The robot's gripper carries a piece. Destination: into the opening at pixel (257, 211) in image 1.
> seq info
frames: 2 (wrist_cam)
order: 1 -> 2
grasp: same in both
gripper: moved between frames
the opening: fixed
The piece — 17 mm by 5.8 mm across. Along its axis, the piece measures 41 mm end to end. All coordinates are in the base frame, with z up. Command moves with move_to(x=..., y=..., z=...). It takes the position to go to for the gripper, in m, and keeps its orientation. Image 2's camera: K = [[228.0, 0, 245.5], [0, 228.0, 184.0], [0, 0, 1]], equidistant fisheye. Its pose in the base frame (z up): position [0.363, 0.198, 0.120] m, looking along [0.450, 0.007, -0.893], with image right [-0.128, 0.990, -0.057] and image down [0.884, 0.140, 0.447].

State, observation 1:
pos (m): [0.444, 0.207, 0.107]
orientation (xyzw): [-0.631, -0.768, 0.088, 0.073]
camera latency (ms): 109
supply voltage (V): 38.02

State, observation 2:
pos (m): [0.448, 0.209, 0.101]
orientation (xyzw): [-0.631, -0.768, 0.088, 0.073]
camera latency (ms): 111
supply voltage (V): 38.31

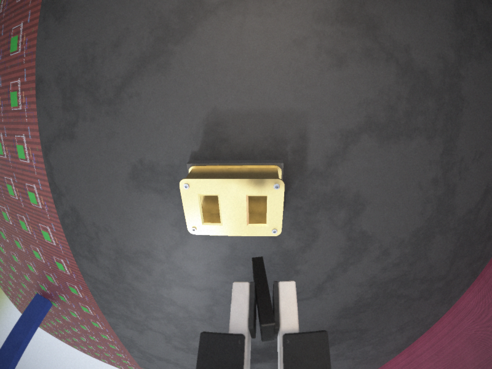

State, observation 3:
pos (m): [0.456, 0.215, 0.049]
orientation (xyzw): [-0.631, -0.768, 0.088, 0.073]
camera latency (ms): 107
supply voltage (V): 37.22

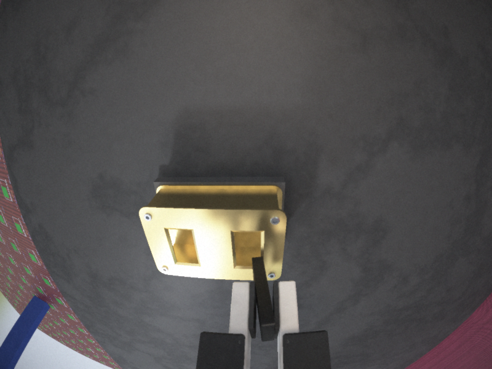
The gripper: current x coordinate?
0.456 m
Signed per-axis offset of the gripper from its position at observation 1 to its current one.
[0.012, 0.008, -0.058]
